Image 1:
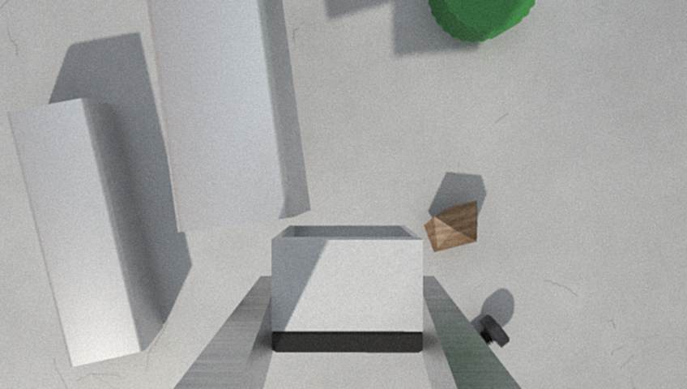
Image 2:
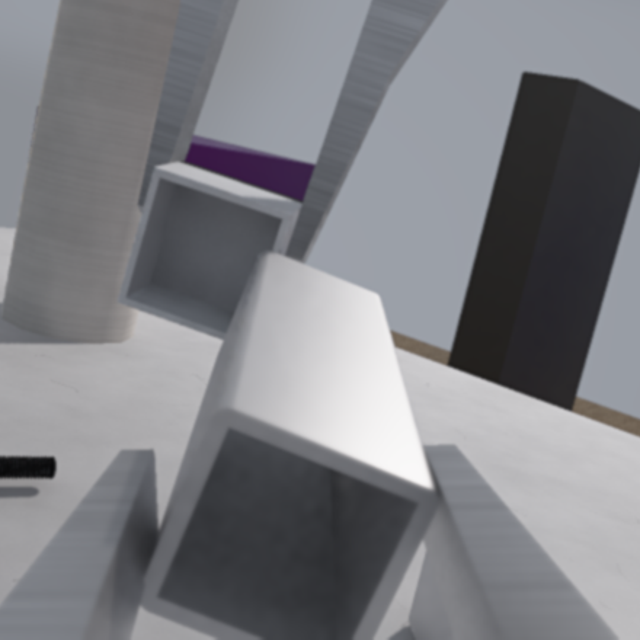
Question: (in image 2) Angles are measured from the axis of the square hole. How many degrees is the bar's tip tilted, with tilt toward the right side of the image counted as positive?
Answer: -7°
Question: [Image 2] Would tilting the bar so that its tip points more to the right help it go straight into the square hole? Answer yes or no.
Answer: yes
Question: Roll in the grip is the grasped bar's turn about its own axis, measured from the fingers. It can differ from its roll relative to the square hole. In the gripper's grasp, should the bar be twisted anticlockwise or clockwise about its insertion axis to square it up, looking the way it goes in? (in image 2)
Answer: Anticlockwise
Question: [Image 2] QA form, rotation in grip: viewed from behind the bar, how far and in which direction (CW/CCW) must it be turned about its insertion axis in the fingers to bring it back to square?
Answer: 23° CCW
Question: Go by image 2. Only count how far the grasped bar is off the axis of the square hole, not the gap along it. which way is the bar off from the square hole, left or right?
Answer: right
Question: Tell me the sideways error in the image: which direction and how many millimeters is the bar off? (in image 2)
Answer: Right, 23 mm
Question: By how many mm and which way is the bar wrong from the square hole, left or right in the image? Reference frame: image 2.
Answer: 23 mm right
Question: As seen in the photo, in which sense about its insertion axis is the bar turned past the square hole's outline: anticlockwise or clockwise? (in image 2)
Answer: clockwise
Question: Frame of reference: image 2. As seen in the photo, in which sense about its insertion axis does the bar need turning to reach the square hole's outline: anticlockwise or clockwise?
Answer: anticlockwise
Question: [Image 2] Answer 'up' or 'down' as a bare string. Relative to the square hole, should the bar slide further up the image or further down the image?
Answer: up
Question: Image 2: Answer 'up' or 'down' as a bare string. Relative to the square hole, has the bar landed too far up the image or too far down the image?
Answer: down
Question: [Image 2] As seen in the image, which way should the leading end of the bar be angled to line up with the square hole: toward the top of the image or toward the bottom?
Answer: bottom
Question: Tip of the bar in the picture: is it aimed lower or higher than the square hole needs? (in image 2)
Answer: higher
